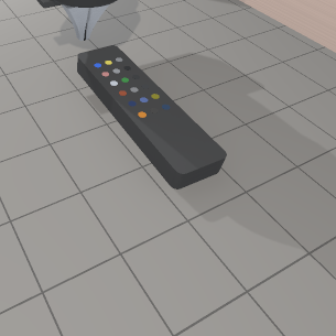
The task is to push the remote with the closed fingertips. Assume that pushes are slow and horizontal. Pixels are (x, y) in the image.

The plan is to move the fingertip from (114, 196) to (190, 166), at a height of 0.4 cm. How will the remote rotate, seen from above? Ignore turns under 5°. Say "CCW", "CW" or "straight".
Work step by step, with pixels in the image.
In the image, it goes mostly right.
The center of mass is at (139, 105).
The push's line passes below the center of mass.
Pushing right, below the center of mass, turns it counterclockwise.
Answer: CCW
